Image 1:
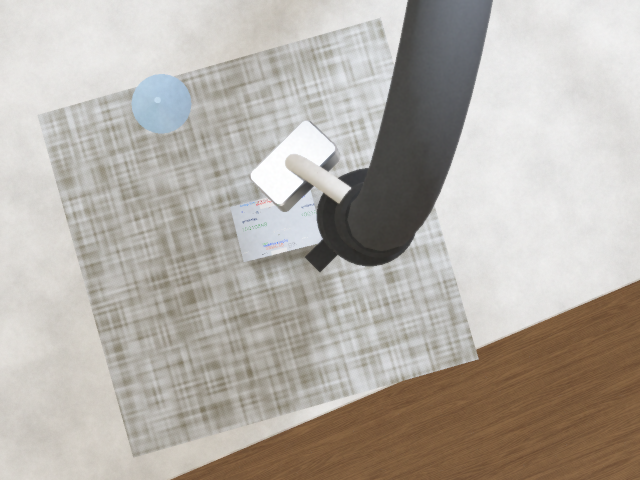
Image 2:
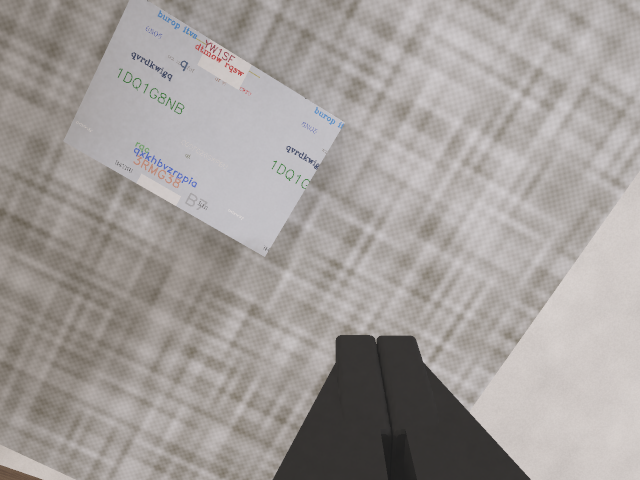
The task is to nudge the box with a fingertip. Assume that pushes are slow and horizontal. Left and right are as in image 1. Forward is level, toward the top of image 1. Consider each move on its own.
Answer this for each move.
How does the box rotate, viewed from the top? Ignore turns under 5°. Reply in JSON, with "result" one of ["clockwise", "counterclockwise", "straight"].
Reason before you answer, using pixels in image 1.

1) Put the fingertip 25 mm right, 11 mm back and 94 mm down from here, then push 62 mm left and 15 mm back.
Center of mass: (277, 225)
Path: (371, 229) to (310, 245)
Looking along the push, its line passes 28 mm left of the center of mass.
Pushing on the left turns it clockwise.
Answer: {"result": "clockwise"}

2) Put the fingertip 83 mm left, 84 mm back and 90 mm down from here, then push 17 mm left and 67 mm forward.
Center of mass: (277, 225)
Path: (263, 303) to (246, 235)
Looking along the push, its line passes 32 mm left of the center of mass.
Pushing on the left turns it clockwise.
Answer: {"result": "clockwise"}
